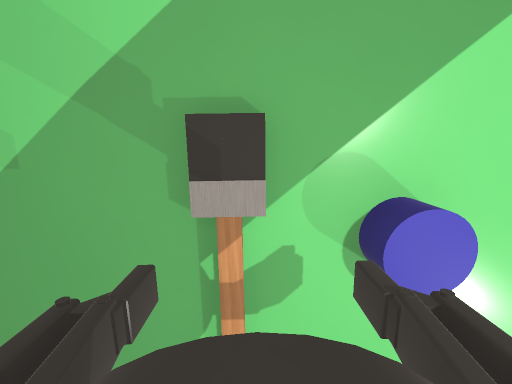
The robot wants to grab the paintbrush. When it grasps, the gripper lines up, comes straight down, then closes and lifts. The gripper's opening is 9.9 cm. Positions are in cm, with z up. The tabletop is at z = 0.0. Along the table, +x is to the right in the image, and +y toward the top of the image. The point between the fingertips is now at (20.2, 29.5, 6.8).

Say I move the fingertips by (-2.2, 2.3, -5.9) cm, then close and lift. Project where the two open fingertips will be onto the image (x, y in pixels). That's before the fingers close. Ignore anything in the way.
(155, 208) and (292, 206)

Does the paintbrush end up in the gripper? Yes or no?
Yes
